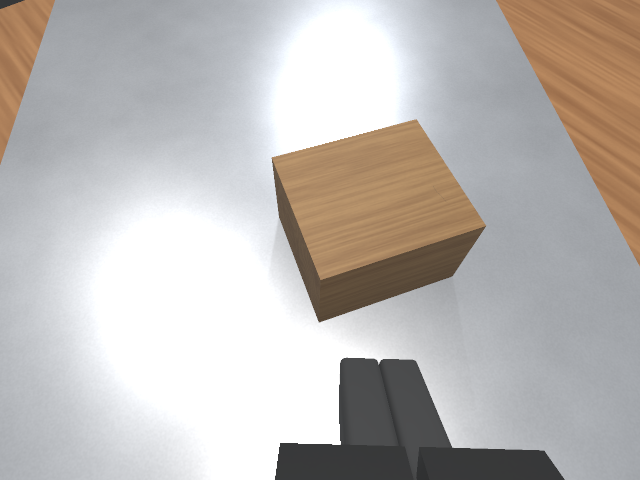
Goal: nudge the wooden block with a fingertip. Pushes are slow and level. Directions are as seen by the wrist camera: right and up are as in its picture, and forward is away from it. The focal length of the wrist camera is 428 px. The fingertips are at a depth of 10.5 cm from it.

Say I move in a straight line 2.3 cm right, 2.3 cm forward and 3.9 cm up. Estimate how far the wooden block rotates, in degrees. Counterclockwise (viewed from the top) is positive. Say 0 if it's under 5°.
23

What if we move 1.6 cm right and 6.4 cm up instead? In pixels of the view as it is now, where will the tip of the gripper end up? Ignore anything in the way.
(440, 121)

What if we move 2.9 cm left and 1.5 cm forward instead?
(265, 366)

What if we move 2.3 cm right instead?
(470, 384)

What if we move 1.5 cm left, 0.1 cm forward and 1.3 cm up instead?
(315, 331)

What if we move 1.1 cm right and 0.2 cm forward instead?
(419, 379)

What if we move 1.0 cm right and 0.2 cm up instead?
(418, 375)
